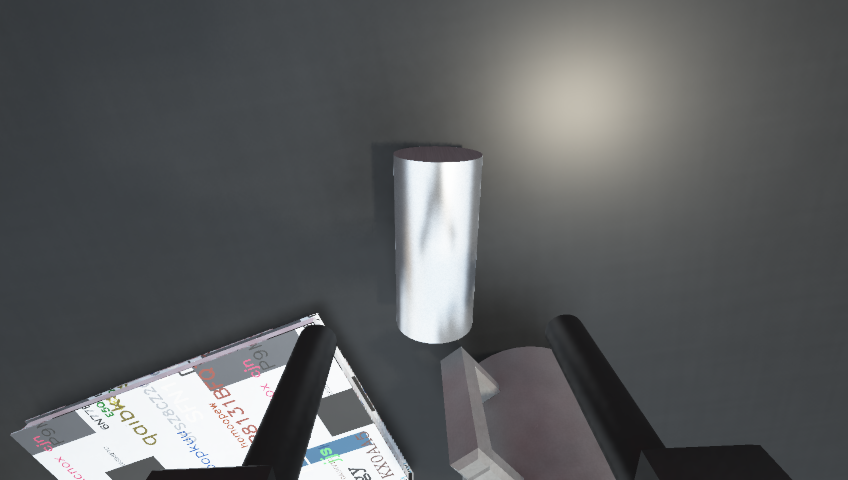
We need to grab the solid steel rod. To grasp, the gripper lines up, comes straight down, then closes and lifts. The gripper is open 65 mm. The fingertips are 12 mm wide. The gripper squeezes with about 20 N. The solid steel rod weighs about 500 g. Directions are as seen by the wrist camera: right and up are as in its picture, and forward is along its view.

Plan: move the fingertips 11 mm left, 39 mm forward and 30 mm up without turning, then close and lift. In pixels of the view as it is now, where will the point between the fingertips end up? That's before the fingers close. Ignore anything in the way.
[411, 237]

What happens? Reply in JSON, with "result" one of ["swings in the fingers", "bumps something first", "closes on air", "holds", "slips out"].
{"result": "holds"}

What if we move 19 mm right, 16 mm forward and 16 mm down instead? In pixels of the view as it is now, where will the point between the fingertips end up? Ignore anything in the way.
[493, 366]
